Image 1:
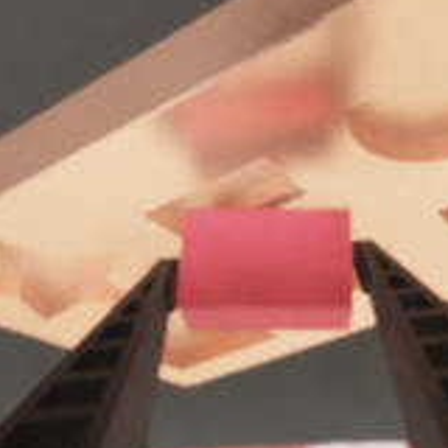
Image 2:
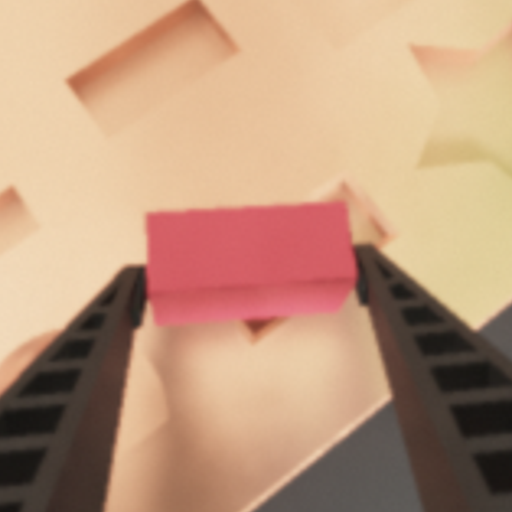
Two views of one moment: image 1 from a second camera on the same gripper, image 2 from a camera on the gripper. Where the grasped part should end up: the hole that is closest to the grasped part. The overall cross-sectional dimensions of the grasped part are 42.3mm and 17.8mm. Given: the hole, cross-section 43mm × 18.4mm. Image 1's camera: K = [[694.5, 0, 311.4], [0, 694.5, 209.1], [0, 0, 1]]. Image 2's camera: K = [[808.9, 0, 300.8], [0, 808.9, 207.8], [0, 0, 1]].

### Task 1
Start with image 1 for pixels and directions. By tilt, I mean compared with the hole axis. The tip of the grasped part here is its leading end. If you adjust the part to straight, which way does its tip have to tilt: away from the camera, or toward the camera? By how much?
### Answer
Away from the camera, 5 degrees
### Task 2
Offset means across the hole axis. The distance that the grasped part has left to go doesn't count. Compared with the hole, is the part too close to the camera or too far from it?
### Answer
Too close
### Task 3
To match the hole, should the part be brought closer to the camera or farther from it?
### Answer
Farther
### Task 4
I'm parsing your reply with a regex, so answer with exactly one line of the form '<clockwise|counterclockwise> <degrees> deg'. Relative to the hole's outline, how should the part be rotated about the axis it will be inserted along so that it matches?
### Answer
counterclockwise 32 deg
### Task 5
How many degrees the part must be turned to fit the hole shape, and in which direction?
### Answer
32° counterclockwise
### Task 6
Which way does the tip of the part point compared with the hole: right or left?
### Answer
Right
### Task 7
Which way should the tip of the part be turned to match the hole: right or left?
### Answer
Left
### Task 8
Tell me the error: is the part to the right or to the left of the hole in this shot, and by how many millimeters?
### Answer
To the right, 14 millimeters
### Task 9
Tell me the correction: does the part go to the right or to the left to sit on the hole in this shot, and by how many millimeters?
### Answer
To the left, 14 millimeters
